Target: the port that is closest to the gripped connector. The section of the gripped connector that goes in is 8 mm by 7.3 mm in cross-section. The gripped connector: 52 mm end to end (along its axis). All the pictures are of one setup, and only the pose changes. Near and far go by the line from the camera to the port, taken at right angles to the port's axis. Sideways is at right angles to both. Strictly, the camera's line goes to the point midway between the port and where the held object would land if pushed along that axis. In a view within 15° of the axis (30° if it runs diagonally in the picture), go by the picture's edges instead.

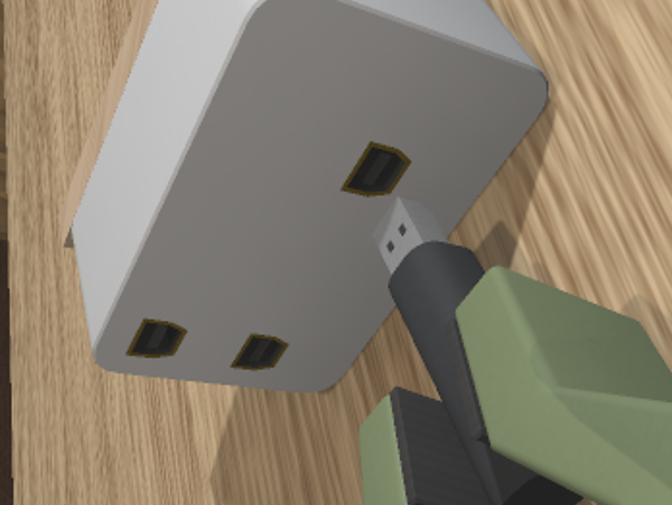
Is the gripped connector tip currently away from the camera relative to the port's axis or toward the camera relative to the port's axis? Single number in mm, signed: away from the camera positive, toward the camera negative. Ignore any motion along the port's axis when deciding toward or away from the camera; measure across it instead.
0.0

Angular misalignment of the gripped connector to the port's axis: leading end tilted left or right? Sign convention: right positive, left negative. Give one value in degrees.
0.0

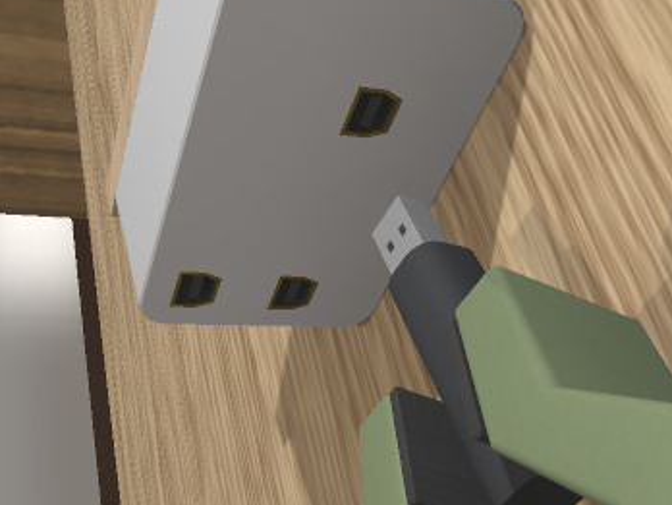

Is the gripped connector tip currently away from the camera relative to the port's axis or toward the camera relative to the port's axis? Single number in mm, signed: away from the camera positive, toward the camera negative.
-3.7

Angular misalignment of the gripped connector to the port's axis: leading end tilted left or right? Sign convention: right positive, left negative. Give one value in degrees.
-0.4

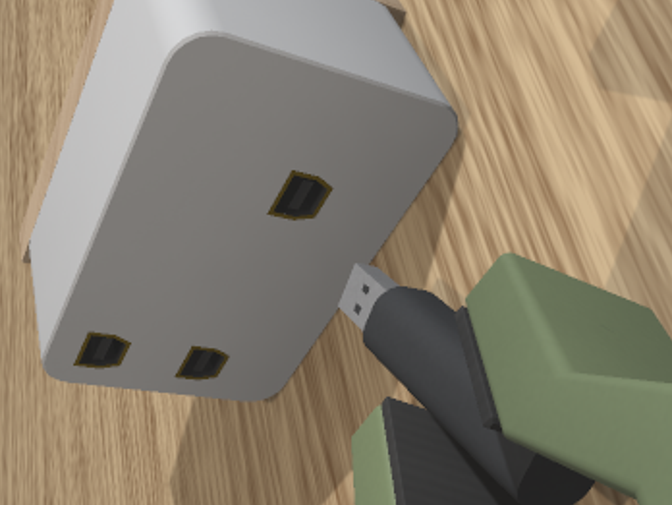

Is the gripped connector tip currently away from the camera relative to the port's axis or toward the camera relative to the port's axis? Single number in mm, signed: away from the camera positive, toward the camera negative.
3.9

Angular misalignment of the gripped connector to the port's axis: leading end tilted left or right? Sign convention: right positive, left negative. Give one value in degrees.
-14.1

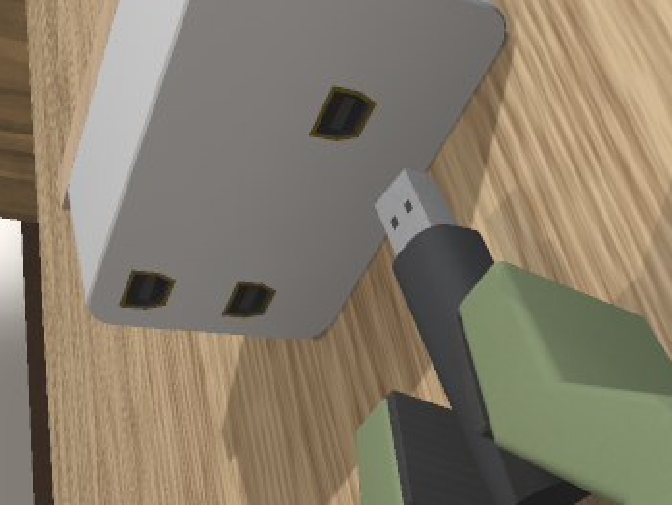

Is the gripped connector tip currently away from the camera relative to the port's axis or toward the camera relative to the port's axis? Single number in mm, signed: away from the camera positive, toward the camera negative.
-2.4

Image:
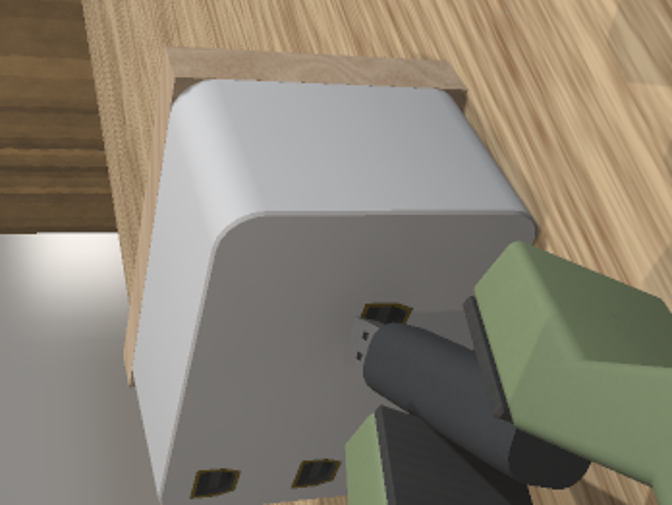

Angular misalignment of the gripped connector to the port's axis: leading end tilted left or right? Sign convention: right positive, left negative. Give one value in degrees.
-18.0

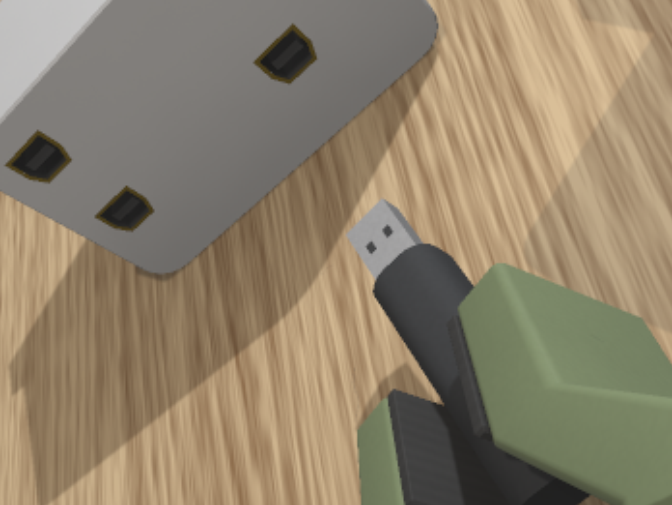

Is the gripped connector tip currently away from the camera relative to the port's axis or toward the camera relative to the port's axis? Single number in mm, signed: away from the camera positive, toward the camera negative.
1.2

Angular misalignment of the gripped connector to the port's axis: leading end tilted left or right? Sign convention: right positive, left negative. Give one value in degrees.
-5.9
